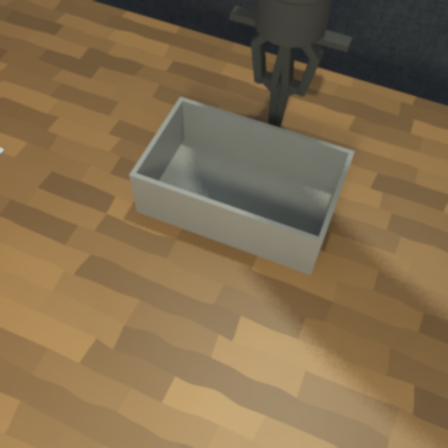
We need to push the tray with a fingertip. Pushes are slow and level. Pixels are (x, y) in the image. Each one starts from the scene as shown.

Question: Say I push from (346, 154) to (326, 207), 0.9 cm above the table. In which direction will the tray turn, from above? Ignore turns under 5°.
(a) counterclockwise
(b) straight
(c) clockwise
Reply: c

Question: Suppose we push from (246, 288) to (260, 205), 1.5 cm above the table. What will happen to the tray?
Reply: It slides, and turns counterclockwise by about 10° (seen from above).

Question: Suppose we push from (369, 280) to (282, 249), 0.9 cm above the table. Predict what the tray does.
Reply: It slides, and turns clockwise by about 10° (seen from above).
